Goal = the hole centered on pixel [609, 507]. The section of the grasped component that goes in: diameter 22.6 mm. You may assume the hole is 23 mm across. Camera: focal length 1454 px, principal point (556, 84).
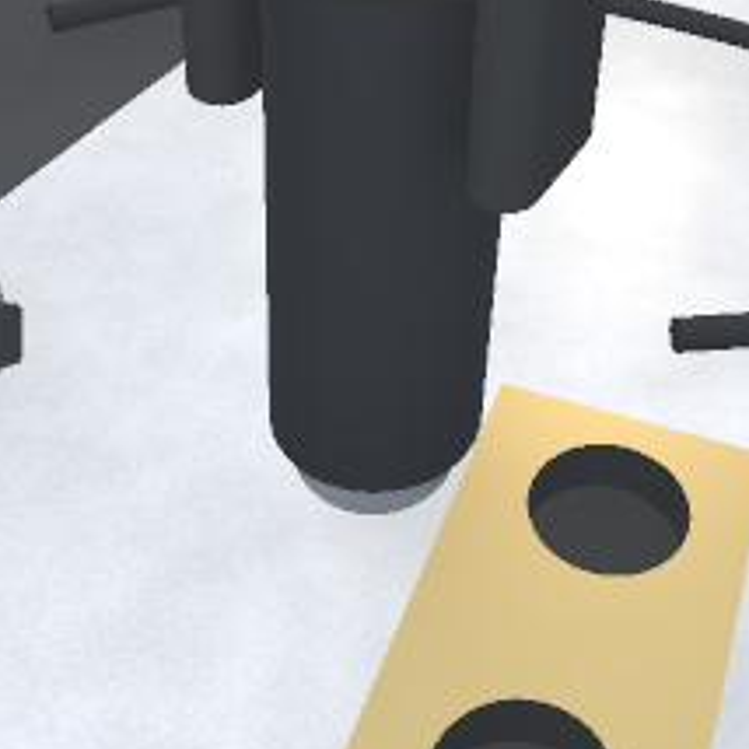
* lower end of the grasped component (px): (374, 453)
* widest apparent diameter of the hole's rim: 164 px
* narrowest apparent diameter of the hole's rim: 129 px
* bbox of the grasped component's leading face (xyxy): [297, 396, 450, 514]
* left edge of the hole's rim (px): (527, 499)
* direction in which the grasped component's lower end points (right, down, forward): [-0.10, 0.82, 0.56]
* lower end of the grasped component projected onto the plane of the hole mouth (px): (374, 462)
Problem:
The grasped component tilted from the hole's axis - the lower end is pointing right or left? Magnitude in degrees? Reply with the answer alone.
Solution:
0°
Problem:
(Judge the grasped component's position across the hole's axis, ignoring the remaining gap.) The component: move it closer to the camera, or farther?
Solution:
Closer
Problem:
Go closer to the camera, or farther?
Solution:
Closer.
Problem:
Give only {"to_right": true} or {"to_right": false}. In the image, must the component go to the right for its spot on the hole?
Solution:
{"to_right": true}
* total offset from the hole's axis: 0.0337 m
